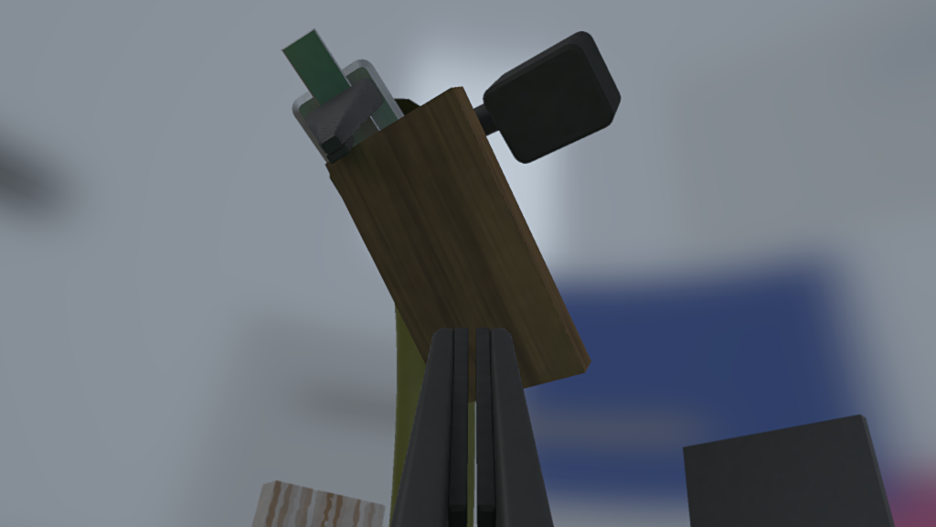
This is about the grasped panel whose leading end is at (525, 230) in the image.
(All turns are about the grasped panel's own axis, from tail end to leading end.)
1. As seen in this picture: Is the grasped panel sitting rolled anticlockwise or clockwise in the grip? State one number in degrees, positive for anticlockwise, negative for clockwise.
-14
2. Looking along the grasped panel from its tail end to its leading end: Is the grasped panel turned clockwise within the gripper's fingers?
no
